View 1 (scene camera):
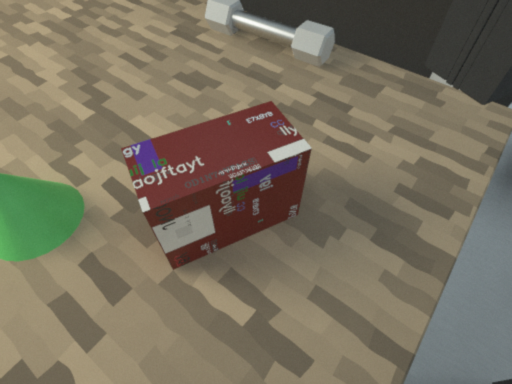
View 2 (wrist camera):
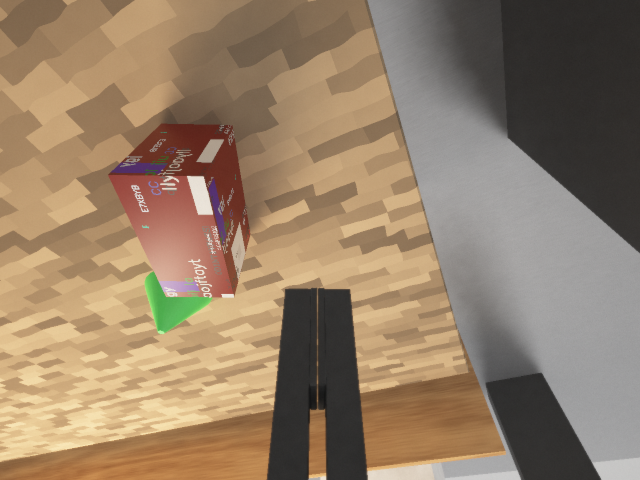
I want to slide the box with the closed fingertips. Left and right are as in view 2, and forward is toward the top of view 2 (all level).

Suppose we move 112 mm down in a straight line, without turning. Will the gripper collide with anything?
No.
